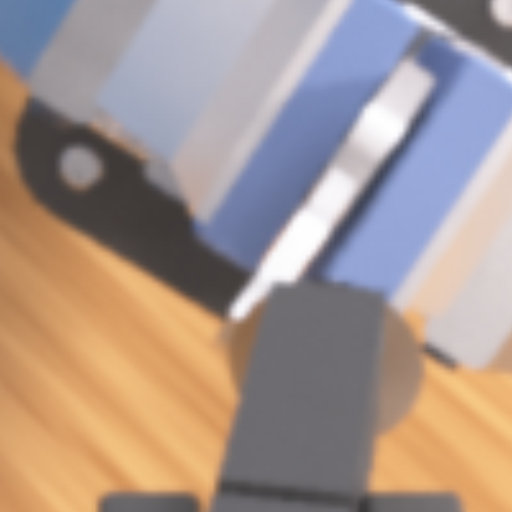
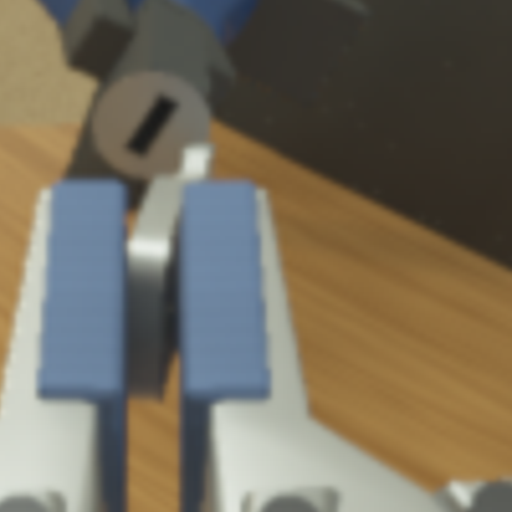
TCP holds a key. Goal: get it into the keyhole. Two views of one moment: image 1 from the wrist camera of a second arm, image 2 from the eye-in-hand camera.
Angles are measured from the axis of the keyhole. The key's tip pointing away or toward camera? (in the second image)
away

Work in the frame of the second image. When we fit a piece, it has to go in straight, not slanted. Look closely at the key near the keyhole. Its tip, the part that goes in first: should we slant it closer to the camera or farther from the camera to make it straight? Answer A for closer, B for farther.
A

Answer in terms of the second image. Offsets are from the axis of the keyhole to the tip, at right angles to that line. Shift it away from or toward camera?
Toward

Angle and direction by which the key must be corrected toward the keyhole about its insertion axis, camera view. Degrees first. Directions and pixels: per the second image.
29° clockwise

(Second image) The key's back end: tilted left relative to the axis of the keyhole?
yes

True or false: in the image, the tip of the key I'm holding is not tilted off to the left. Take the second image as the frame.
True

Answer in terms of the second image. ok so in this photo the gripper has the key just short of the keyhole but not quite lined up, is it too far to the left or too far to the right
too far to the right

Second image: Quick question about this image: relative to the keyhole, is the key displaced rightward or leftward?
It's displaced rightward.
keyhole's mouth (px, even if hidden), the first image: (325, 365)
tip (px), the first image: (235, 333)
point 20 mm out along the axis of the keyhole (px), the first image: (352, 234)
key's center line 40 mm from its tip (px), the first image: (368, 142)
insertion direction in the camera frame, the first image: [-0.19, 0.48, -0.86]
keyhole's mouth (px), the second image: (151, 126)
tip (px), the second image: (204, 152)
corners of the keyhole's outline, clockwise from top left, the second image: (159, 91), (180, 103), (143, 159), (123, 148)
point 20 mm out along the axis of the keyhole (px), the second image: (151, 203)
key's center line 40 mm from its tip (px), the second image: (146, 326)
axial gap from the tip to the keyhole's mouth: 1.8 mm
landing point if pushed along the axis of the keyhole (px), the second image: (203, 145)
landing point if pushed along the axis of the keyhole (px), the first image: (232, 346)

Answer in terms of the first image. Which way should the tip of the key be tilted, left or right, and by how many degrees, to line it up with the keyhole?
Right, 9 degrees

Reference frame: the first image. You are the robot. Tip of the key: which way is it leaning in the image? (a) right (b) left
b
